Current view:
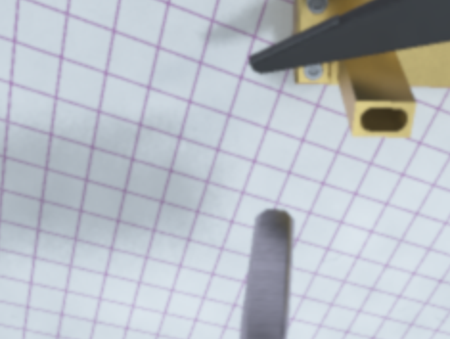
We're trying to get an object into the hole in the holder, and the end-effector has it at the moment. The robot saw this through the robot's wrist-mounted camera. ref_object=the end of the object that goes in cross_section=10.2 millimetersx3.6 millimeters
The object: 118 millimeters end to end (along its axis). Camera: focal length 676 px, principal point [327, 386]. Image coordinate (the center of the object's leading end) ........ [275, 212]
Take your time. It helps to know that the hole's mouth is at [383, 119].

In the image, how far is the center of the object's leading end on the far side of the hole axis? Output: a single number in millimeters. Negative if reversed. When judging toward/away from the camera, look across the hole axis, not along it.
4.8
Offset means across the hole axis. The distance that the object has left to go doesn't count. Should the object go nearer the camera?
Yes
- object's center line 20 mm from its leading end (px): [271, 256]
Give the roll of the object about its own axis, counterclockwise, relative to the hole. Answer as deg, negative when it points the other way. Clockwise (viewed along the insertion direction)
0.0
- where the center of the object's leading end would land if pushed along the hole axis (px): [271, 163]
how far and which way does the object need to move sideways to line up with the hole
33.1 mm right
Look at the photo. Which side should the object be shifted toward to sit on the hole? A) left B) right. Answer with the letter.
B
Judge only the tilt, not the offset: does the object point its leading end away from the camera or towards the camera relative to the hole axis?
away
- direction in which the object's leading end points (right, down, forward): [0.00, -0.70, 0.71]
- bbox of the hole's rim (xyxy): [359, 107, 408, 132]
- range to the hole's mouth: 19.9 cm
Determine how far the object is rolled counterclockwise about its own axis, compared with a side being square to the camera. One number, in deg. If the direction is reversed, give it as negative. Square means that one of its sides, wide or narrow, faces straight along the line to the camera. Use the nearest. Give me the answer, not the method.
4.0
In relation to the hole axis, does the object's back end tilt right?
no
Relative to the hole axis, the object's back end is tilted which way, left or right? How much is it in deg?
5.1° left
